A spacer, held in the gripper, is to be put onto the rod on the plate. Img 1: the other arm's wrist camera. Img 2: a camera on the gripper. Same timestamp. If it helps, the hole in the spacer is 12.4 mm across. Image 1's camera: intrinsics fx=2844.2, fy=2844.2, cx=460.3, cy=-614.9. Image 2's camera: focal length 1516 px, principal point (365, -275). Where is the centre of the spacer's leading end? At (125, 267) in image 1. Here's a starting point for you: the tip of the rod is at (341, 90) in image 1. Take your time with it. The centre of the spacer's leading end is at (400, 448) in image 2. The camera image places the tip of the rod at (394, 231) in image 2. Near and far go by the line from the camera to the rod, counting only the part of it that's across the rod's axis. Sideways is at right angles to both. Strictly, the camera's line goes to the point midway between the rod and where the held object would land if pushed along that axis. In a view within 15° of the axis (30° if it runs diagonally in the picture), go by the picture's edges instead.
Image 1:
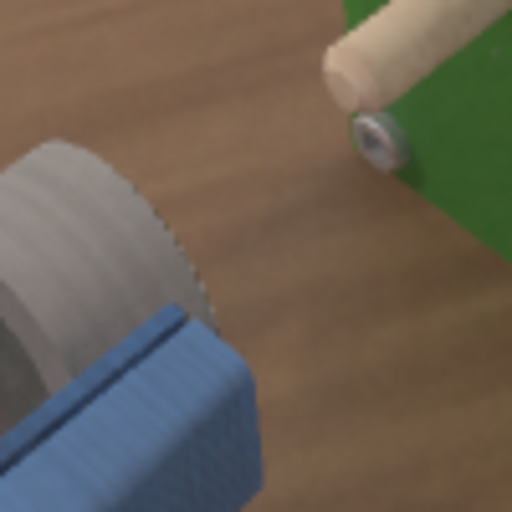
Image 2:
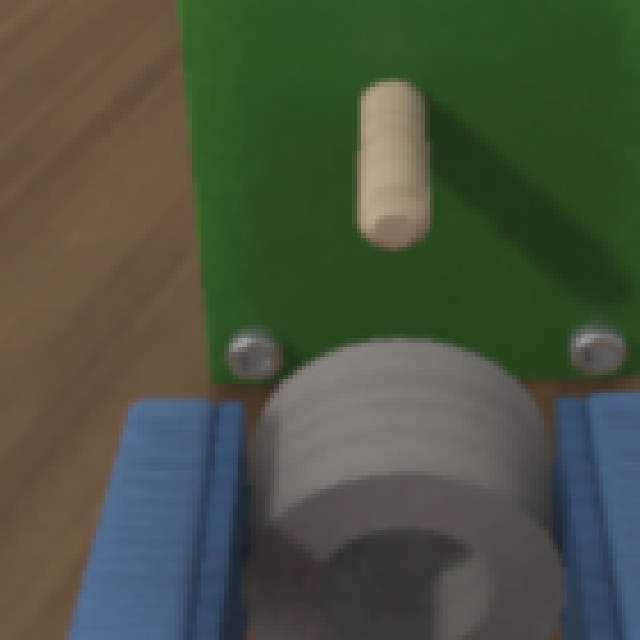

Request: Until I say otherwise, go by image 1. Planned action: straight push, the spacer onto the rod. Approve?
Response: Yes. It's lined up and straight, so slide it straight on.
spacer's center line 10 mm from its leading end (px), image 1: (22, 346)
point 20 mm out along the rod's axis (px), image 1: (155, 234)
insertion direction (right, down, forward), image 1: [0.69, -0.41, 0.59]
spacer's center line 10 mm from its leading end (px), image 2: (403, 564)
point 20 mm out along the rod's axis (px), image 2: (398, 408)
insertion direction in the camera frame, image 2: [0.00, -0.39, 0.92]
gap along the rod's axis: 23 mm
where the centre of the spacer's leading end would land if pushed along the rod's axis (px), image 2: (396, 237)
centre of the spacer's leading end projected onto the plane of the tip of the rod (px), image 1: (343, 97)
